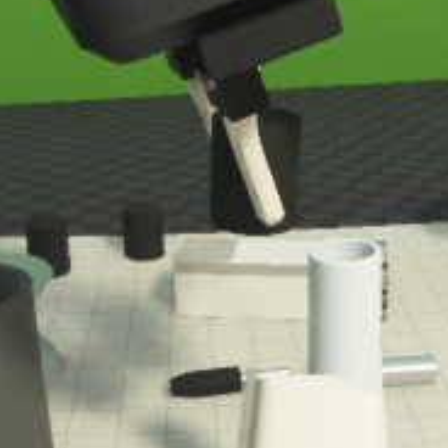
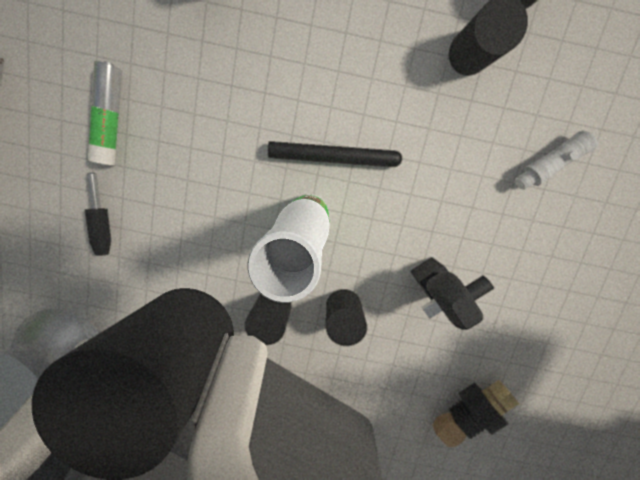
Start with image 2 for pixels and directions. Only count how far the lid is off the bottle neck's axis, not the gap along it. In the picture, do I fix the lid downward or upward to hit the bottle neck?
Fix it upward in the picture.
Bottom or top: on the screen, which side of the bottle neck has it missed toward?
bottom
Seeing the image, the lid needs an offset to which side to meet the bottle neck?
The right
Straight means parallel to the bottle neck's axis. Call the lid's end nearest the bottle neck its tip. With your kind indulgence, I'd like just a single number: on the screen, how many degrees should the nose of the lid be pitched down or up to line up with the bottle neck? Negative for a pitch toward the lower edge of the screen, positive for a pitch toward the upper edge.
+3°
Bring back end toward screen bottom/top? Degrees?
Toward screen bottom, 3°
